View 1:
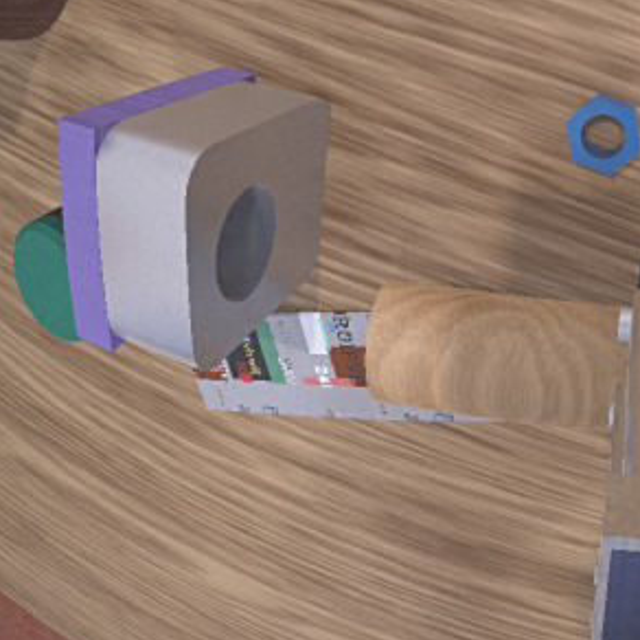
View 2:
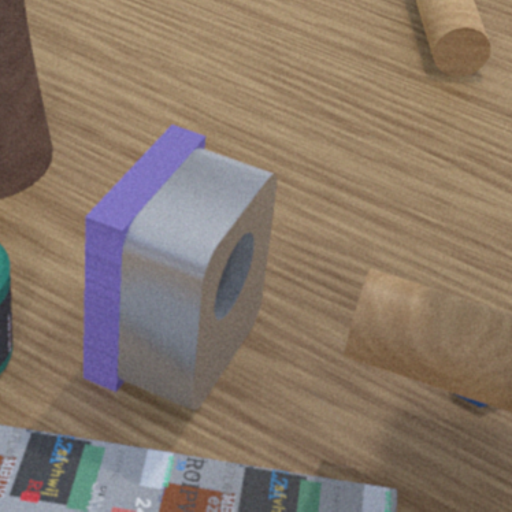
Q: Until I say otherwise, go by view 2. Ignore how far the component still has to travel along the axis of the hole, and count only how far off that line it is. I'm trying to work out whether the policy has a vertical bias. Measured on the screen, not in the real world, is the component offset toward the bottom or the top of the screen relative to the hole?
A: Top

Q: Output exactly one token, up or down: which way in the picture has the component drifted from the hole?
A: up

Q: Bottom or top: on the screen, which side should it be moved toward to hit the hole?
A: bottom

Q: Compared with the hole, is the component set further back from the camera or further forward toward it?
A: Further forward

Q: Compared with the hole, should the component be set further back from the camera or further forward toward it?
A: Further back

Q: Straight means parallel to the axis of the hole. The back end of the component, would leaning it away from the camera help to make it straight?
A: No

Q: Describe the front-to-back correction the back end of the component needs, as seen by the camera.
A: Leaning toward the camera

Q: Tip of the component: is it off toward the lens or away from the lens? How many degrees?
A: Toward the lens, 6.3°

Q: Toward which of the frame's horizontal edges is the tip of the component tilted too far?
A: Toward the bottom edge
